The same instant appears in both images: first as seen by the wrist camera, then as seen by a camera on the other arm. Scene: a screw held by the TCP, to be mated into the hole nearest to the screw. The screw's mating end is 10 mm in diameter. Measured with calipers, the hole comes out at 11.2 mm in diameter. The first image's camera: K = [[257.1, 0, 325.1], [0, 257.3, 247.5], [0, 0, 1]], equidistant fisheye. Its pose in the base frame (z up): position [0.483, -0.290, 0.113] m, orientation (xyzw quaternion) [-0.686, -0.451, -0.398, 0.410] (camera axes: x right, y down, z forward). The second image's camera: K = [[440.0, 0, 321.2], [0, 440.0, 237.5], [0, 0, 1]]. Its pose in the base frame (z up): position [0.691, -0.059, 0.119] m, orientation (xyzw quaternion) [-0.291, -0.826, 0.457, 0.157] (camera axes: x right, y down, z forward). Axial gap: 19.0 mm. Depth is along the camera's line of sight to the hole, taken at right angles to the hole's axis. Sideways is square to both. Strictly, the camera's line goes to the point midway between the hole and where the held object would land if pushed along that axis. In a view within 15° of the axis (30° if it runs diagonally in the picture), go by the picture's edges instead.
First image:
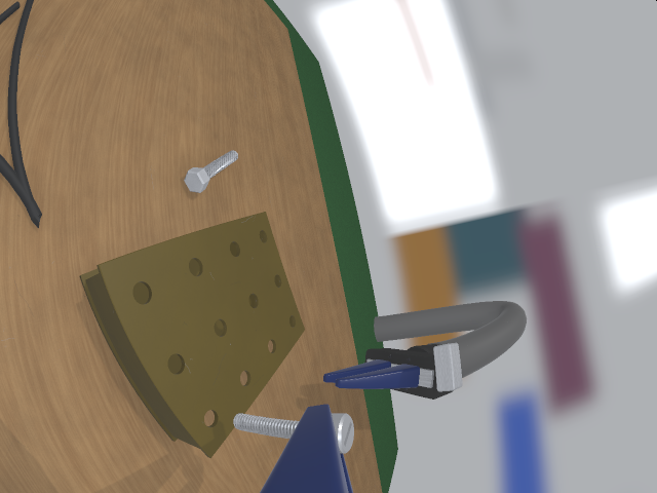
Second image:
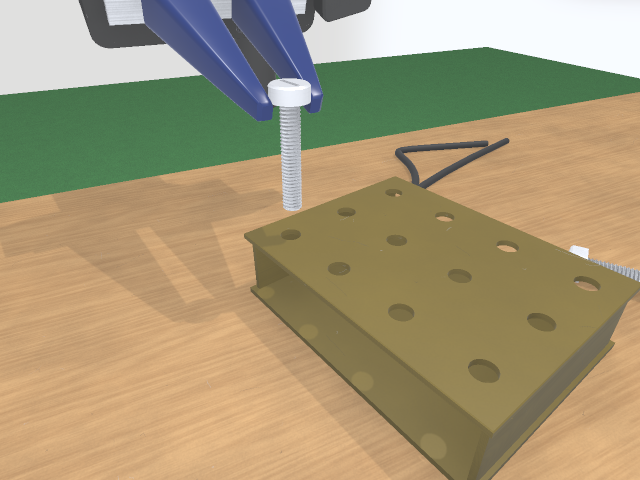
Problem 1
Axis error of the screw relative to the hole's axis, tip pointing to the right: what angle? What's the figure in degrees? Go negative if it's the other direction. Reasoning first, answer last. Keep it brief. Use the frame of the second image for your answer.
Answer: Tip at x=292, y=206
50 mm back along its center line: x=289, y=109
If it were straight, that would be at x=287, y=109
The difference has a component of 2.1 px to the right
At about 2.21 px/mm, that's 2.1 / 2.21 = 1.0 mm
Its tail end leans asin(1.0 / 50) = 1° that way, so its tip points to the left
=> -1
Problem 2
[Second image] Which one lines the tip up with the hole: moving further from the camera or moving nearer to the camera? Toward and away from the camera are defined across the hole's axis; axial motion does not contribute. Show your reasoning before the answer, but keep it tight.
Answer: The second image: tip at x=292, y=206, hole at x=290, y=234
The first image: tip at x=239, y=421, hole at x=211, y=418
Let g be the gap along the axis, d the offset away from the second image's camera, and s the offset to the right in the second image
s ≈ 1.6 mm
In the second image it looks 14.2 mm out along the axis: 0.85 g + 0.52 d = 14.2
In the first image it looks 15.0 mm out along the axis: 0.68 g - 0.67 d - 0.29 s = 15.0
Solving: g = 19.0 mm, d = -3.8 mm
=> further
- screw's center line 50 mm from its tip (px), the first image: x=323, y=432
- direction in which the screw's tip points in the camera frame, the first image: [-0.91, 0.22, 0.34]
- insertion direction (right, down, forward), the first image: [-0.92, 0.20, 0.35]
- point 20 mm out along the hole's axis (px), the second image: x=289, y=201
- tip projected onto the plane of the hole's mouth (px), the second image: x=293, y=238
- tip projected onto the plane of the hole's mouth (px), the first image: x=215, y=415
